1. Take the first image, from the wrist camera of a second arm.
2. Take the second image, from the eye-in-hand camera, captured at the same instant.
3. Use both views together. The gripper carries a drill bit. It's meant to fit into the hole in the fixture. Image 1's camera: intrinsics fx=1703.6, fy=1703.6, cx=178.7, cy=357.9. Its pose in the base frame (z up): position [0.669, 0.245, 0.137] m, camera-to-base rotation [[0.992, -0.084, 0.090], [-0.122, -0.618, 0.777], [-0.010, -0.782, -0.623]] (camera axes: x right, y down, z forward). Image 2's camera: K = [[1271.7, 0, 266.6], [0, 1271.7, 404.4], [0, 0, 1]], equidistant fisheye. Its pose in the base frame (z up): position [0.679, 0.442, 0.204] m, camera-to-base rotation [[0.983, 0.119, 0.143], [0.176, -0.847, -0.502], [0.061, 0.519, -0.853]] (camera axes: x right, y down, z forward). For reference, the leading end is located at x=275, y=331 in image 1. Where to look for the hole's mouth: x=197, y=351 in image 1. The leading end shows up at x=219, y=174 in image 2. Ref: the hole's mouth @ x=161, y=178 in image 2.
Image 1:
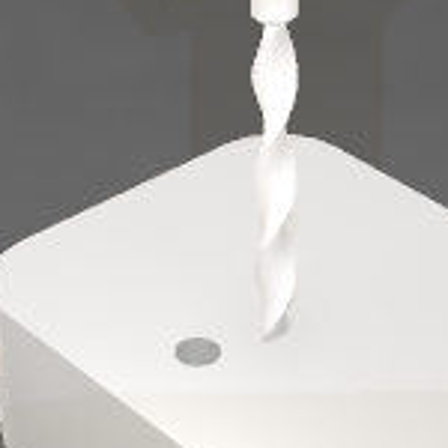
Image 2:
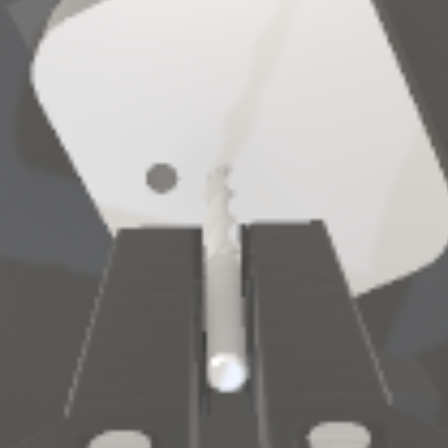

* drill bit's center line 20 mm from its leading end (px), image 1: x=274, y=157
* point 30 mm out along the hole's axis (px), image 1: x=196, y=84
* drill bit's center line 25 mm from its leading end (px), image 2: x=221, y=237
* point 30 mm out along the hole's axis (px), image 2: x=158, y=266
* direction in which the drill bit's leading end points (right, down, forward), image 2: [-0.05, -0.48, 0.87]
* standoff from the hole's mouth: 0 mm
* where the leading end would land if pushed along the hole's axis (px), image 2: x=219, y=173
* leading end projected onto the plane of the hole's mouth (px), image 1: x=275, y=333
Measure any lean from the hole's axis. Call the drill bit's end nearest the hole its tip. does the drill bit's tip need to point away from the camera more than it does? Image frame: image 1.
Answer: yes
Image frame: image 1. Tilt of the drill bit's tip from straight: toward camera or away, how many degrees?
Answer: Toward, 2°
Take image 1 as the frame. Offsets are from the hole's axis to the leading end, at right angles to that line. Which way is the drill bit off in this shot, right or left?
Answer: It's off to the right.
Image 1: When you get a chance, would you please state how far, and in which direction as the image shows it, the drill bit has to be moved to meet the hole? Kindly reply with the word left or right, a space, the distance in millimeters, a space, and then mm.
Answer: left 8 mm
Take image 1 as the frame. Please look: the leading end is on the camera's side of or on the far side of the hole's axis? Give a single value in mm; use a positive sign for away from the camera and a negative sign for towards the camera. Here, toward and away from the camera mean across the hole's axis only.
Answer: 3
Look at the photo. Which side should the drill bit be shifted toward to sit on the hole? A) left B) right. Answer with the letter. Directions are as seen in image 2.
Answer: A
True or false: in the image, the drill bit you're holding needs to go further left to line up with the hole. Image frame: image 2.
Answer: True
